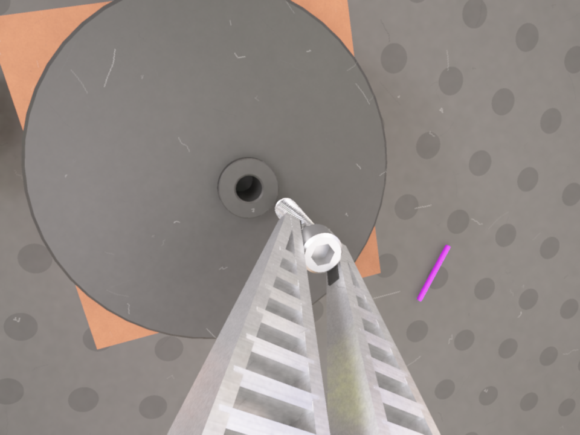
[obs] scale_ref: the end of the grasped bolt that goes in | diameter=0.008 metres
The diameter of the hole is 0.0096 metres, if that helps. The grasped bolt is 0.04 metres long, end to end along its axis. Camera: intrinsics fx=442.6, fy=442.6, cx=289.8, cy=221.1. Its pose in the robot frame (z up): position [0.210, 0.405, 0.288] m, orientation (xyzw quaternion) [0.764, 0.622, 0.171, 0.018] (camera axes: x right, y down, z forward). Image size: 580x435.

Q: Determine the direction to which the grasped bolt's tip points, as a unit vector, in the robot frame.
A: [-0.13, -0.02, -0.99]
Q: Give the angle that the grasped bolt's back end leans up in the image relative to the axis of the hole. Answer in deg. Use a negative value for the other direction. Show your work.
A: Tip at (285, 208)
30 mm back along its center line: (311, 240)
If it were straight, that would be at (308, 229)
The difference has a component of 12.0 px down in the image
At about 3.23 px/mm, that's 12.0 / 3.23 = 3.7 mm
Its back end leans asin(3.7 / 30) = 7° that way, so its tip points up in the image
Answer: -7
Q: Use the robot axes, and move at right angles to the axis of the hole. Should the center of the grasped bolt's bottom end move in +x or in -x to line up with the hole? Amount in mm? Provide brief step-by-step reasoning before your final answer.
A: Move right ≈ -12.4 mm, along [0.17, 0.98, 0.00]
Move down in the image ≈ -6.8 mm, along [0.98, -0.17, 0.00]
x: -12.4 × 0.17 + -6.8 × 0.98 = -8.8 mm
Answer: 8.8 mm -x
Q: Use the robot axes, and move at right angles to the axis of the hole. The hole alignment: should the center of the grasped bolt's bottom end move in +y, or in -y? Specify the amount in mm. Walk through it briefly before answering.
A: Move right ≈ -12.4 mm, along [0.17, 0.98, 0.00]
Move down in the image ≈ -6.8 mm, along [0.98, -0.17, 0.00]
y: -12.4 × 0.98 + -6.8 × -0.17 = -11.0 mm
Answer: 11.0 mm -y
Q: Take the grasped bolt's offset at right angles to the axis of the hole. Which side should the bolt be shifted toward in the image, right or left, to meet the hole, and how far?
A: Left, 12.4 mm
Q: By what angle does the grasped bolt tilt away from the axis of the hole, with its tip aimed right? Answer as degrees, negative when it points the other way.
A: -2
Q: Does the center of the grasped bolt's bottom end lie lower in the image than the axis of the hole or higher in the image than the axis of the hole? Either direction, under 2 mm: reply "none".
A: Lower
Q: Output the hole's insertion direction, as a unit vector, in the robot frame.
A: [0.00, 0.00, -1.00]
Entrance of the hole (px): (249, 189)
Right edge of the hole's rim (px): (262, 188)
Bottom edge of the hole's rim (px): (249, 202)
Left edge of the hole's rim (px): (235, 189)
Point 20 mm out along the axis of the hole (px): (258, 199)
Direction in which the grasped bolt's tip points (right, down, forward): [-0.27, -0.36, 0.89]
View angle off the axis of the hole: 13°
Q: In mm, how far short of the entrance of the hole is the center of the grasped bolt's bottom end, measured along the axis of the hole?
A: Hard to tell from nearly end-on: about 0 to 13 mm. A look from the side would settle it.
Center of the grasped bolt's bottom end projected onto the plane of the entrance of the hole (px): (282, 205)
